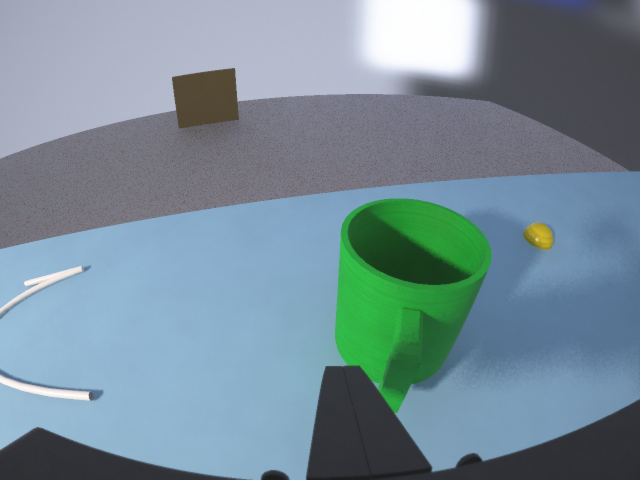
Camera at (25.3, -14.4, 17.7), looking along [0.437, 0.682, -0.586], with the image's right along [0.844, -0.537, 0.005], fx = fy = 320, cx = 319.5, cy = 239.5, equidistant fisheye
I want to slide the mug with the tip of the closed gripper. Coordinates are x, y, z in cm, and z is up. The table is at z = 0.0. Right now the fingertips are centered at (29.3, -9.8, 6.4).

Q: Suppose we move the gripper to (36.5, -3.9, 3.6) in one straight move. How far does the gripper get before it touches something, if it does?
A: About 3.6 cm

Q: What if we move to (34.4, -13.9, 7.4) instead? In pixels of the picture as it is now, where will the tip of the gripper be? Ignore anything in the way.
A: (506, 372)

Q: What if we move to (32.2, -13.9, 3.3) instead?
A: (440, 444)

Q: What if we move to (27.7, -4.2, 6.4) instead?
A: (245, 309)

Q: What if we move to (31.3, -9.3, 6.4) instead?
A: (375, 353)

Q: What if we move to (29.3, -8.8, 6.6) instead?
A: (328, 364)

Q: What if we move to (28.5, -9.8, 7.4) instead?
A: (324, 383)

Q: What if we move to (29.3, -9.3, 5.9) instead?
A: (334, 383)
